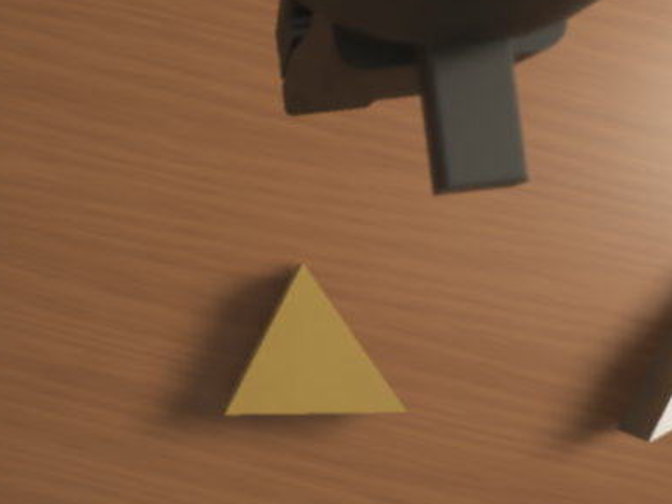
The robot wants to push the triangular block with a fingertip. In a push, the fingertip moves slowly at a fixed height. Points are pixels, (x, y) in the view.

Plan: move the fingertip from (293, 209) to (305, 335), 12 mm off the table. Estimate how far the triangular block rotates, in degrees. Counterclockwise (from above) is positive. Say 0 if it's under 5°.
0
